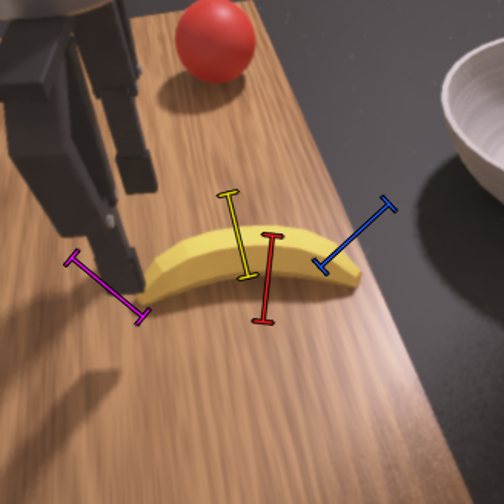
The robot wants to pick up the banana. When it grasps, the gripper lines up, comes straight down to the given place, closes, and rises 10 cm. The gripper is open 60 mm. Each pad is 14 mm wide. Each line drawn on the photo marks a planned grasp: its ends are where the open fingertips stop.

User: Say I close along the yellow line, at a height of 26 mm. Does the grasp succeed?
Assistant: No
